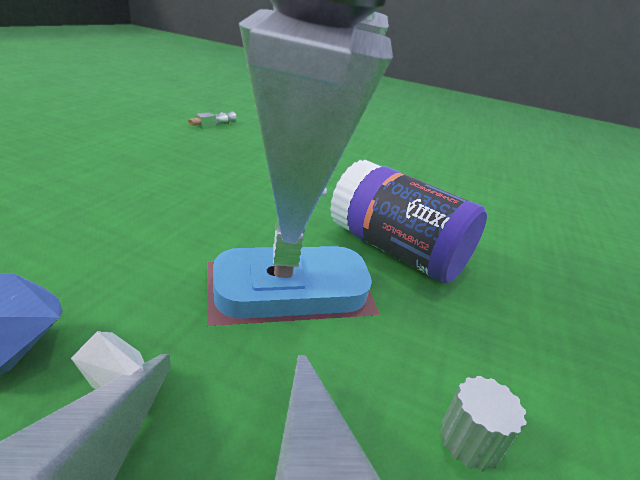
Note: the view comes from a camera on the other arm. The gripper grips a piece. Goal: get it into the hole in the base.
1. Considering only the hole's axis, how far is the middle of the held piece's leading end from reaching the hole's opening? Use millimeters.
1.0 mm

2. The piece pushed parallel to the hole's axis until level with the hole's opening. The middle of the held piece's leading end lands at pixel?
(283, 276)

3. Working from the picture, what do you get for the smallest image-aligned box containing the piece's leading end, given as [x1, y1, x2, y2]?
[274, 271, 292, 278]

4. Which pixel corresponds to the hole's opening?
(277, 270)

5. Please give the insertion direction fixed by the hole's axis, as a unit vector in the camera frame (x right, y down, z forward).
[-0.16, 0.76, 0.63]

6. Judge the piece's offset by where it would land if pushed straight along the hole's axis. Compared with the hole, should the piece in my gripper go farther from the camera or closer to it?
It should go farther from the camera.

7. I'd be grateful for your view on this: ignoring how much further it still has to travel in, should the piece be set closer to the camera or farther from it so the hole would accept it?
farther

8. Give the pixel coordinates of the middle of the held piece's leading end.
(283, 274)

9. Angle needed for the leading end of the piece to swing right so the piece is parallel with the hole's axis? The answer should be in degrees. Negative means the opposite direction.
0

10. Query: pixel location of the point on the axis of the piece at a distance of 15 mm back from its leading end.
(287, 245)

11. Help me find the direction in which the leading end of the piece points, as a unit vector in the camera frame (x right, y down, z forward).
[-0.16, 0.84, 0.52]

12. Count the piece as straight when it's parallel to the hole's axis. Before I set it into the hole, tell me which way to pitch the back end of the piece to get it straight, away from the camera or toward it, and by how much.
Toward the camera by 7°

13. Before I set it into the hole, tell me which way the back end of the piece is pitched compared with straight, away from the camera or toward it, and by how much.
Away from the camera by 7°

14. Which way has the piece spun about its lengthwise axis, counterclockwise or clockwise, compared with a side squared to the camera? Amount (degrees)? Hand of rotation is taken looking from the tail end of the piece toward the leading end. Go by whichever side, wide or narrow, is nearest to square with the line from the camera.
counterclockwise, 6°

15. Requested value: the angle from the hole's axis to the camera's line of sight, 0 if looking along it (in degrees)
46°
